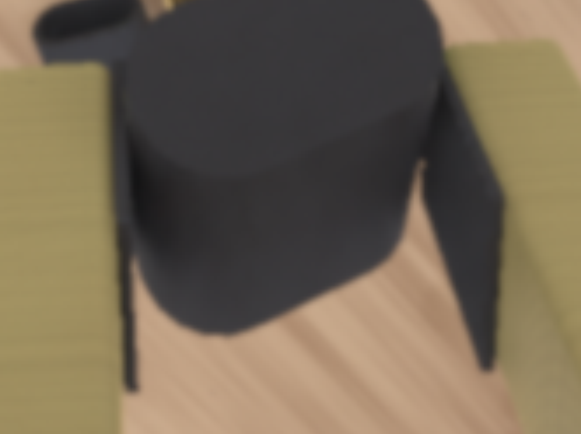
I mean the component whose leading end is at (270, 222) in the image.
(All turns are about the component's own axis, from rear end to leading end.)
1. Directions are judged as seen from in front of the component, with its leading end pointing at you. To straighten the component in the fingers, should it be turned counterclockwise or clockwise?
Counterclockwise

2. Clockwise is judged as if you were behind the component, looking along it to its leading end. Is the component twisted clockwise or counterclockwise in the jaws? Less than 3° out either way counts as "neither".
Counterclockwise
